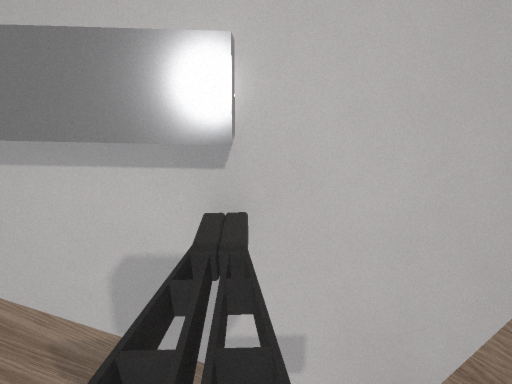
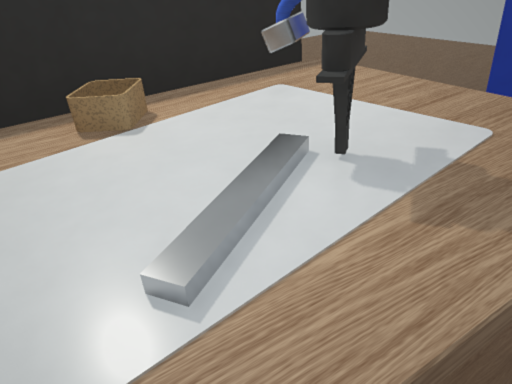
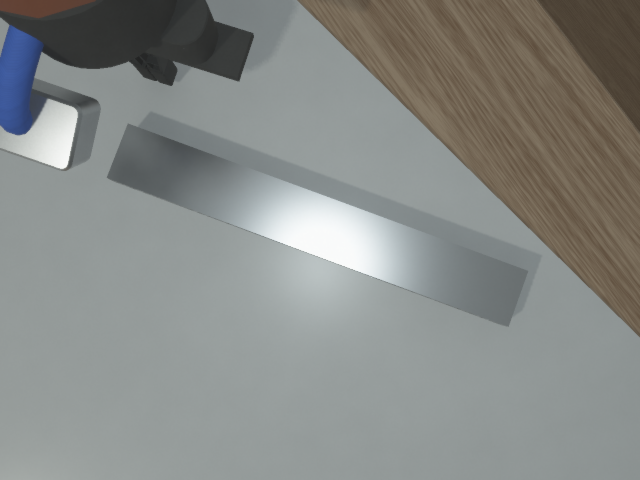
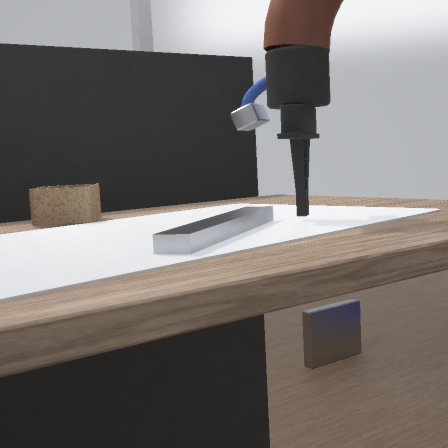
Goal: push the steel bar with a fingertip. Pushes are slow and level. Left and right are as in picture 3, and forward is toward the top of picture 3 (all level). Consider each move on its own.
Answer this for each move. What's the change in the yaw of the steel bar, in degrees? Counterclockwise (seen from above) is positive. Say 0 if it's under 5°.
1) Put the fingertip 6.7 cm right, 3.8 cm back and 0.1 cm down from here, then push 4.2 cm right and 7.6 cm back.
0
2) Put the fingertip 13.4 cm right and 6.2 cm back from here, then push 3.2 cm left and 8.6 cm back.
-31
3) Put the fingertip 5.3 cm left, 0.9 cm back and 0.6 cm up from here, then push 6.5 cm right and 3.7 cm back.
0
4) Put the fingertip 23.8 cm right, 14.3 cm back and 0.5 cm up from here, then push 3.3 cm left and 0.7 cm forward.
0
